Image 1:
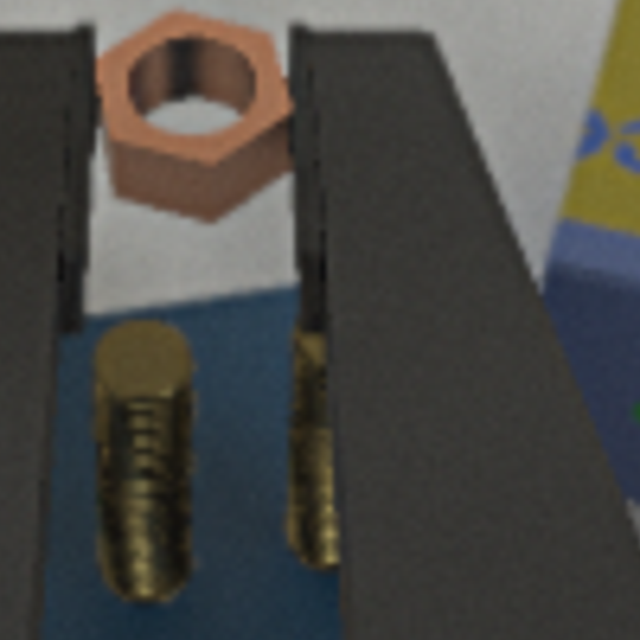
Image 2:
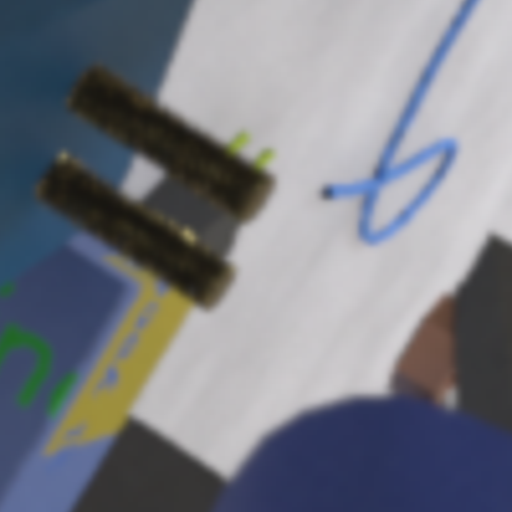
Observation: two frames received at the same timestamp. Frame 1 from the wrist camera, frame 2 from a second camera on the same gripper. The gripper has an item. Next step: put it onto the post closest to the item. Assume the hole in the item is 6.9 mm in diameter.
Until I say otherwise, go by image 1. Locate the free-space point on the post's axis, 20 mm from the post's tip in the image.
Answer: (138, 135)
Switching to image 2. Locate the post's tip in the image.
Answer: (260, 200)
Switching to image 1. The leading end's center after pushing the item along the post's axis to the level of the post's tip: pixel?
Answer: (193, 374)
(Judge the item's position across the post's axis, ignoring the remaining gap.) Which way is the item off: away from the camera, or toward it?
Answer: toward
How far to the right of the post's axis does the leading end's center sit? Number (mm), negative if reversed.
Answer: 2.9
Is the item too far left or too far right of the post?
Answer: right
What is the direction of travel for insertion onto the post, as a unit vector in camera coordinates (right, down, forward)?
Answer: [0.00, 0.73, 0.69]
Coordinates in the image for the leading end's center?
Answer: (193, 148)
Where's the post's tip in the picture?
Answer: (142, 357)
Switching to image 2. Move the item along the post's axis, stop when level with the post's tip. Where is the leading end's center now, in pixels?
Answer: (243, 228)
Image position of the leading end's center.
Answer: (414, 339)
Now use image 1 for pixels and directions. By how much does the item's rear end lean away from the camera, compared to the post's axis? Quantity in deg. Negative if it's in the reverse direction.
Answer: 1.1
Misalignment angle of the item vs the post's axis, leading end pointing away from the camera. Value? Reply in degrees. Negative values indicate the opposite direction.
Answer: -1.1
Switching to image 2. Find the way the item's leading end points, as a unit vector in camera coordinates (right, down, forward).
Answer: [-0.85, -0.51, 0.15]
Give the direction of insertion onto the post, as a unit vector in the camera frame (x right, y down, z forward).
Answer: [-0.83, -0.53, 0.16]
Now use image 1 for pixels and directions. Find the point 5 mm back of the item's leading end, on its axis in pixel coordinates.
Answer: (192, 85)
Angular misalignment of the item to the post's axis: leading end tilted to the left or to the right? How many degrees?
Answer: Right, 0.8°
